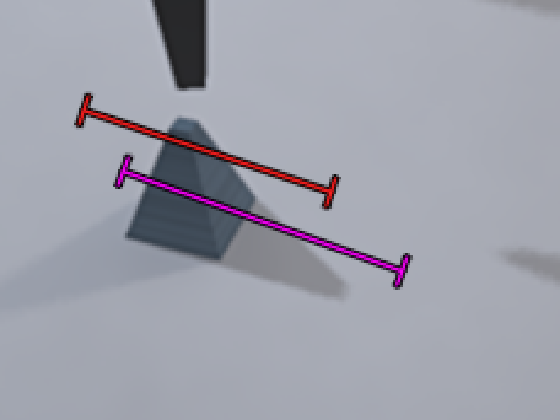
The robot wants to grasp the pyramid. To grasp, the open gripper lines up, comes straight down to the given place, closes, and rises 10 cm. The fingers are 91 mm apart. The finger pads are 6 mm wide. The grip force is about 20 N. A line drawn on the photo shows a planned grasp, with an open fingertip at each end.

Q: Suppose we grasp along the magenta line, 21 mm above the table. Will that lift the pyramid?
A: No
